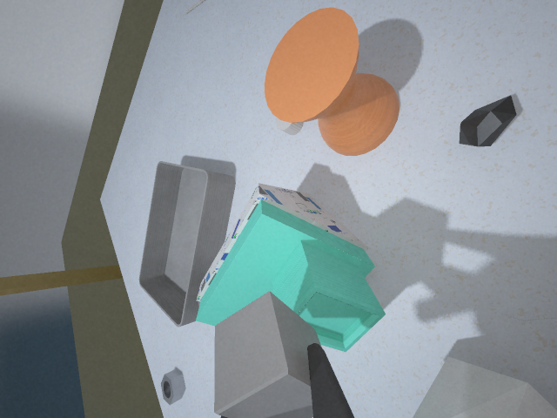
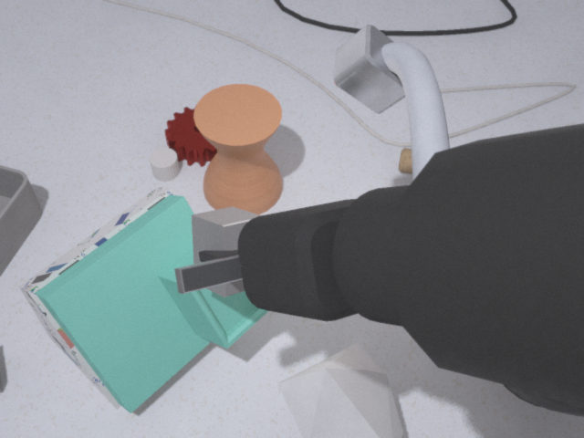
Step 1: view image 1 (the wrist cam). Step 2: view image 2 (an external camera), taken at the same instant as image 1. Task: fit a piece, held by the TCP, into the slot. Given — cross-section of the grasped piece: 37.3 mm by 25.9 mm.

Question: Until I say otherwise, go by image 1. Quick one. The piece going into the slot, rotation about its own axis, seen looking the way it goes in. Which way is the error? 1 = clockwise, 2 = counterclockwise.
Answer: 1
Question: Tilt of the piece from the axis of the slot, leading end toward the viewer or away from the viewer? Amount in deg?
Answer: toward, 5 degrees
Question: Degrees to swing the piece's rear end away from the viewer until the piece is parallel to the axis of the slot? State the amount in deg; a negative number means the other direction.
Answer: -5
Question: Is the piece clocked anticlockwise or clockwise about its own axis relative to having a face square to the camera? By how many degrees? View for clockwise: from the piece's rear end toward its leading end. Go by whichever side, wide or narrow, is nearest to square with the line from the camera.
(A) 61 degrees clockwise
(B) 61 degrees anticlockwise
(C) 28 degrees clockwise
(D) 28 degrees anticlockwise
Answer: D
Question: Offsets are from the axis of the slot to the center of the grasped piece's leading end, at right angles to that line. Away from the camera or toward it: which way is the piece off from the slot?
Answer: toward
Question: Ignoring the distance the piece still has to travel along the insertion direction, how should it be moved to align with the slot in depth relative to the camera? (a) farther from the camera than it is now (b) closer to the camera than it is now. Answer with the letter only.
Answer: a
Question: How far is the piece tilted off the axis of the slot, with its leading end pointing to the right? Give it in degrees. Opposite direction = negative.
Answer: -6
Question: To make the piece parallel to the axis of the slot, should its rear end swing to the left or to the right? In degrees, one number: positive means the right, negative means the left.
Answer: -6
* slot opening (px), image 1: [332, 323]
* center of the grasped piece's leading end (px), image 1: [268, 326]
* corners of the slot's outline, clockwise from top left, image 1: [317, 295], [374, 317], [344, 346], [288, 329]
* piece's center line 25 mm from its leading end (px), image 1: [282, 395]
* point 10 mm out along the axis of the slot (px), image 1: [338, 340]
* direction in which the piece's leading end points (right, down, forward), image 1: [-0.22, -0.51, 0.83]
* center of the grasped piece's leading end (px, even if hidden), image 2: [212, 244]
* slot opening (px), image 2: [230, 298]
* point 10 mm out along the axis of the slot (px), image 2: [240, 302]
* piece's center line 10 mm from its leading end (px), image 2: [223, 248]
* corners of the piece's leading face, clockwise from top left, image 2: [191, 215], [230, 207], [232, 270], [194, 281]
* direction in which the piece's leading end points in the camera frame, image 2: [-0.65, -0.19, 0.73]
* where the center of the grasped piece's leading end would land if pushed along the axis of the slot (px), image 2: [199, 241]
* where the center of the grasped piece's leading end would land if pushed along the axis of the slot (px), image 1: [267, 298]
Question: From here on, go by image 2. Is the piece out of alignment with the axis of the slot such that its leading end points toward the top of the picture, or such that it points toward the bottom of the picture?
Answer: up
